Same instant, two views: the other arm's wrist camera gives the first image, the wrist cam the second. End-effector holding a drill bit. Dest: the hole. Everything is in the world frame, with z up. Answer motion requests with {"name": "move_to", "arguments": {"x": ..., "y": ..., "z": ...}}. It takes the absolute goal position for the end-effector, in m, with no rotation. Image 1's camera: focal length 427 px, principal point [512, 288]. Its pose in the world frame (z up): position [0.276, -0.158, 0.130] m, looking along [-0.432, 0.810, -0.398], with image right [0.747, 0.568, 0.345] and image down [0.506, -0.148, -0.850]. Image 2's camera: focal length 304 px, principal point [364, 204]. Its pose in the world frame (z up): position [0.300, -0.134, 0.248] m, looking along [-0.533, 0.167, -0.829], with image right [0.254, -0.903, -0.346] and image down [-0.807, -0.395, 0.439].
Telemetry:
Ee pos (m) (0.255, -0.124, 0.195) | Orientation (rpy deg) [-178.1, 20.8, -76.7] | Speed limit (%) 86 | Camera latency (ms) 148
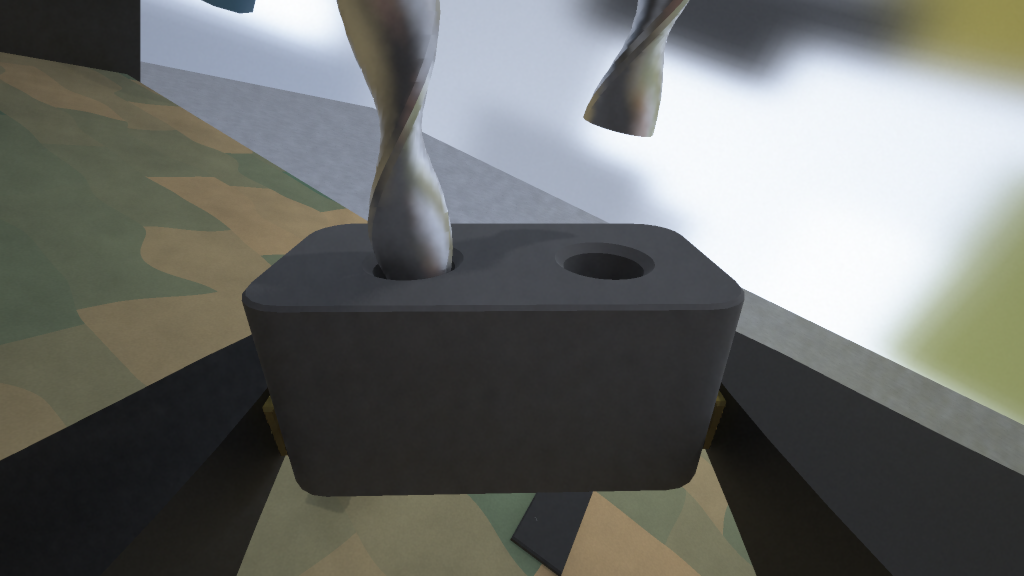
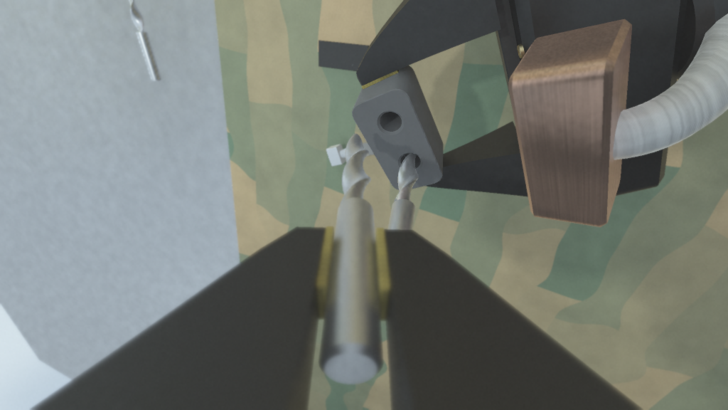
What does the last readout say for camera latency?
148 ms
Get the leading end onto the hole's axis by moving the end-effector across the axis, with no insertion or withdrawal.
{"name": "move_to", "arguments": {"x": 0.260, "y": -0.135, "z": 0.194}}
